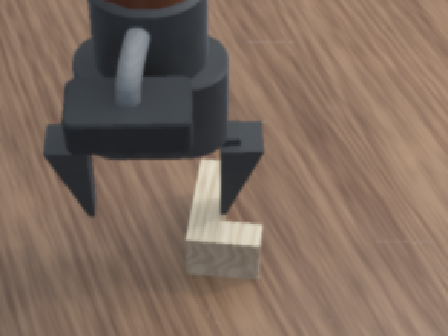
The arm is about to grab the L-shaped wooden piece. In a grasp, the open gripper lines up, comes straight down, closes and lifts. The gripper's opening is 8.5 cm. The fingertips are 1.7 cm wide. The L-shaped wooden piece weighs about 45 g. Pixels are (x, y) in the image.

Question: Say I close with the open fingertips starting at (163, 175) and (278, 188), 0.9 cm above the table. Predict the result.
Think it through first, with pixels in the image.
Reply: Way in: clear.
The fingers overlap it by 2.4 cm from their tips.
Width at the pads: 2.0 cm
Once gripped, the pads press on it head-on.
Weight: about 45 g
Center of mass: (216, 224), 4.8 cm horizontally from the middle of where it's gripped
The pads can hold that.
Answer: It's held firmly, and lifts cleanly.
